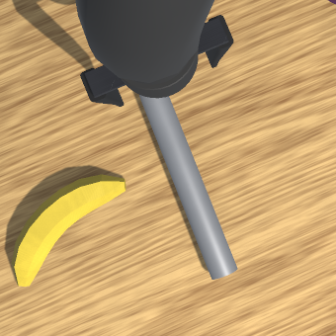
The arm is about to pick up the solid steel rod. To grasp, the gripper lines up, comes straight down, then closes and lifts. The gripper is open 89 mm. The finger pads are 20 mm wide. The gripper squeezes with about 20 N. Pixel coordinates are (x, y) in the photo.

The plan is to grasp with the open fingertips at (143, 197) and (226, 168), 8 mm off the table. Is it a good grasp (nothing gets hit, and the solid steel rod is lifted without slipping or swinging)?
Yes.
